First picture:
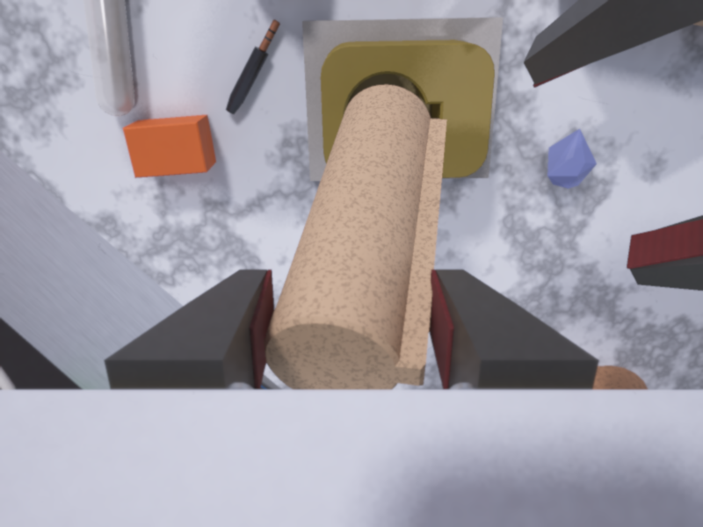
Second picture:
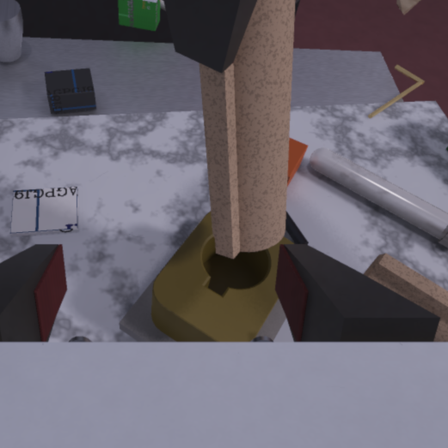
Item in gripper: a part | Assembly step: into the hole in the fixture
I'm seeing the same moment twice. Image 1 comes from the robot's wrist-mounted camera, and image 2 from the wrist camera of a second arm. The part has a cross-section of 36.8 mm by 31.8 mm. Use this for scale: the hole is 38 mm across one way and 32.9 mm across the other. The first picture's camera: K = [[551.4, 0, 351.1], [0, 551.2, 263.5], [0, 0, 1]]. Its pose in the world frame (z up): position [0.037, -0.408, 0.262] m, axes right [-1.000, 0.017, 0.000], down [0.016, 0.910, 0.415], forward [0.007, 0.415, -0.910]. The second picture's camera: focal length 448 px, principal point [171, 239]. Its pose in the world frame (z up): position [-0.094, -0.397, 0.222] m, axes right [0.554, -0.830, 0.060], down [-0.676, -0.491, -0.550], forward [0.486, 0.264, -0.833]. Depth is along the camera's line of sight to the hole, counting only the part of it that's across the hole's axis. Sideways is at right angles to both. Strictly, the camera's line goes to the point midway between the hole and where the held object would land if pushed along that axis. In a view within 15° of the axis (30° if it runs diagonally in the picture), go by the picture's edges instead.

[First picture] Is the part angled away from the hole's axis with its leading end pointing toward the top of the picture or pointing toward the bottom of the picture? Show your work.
Leading end at [387, 125]
50 mm back along its center line: [367, 210]
If it were straight, that would be at [397, 158]
The difference has a component of 55.3 px toward the bottom of the picture
At about 3.37 px/mm, that's 55.3 / 3.37 = 16.4 mm
Its rear end leans asin(16.4 / 50) = 19° that way, so its leading end points toward the top of the picture
So: Up
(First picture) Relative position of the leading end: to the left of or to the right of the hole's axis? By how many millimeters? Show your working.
Leading end at [387, 125], hole at [386, 117]
Gap along the axis ≈ 23.0 mm
Pushed straight in, it lands at [383, 114]
Its miss has a component of 2.7 px left
Scale that way ≈ 2.5 px/mm
Offset = 2.7 / 2.5 = 1.1 mm
So: Left, 1.1 mm
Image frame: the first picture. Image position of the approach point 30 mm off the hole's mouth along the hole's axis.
[391, 131]
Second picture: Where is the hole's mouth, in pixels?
[235, 257]
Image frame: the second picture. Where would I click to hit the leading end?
[248, 230]
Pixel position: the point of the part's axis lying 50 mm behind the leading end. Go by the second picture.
[246, 125]
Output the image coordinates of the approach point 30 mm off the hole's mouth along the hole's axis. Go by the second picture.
[248, 222]
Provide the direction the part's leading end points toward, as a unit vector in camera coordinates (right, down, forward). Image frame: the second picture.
[0.12, 0.79, 0.61]
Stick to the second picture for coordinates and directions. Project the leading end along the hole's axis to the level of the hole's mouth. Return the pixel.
[238, 257]
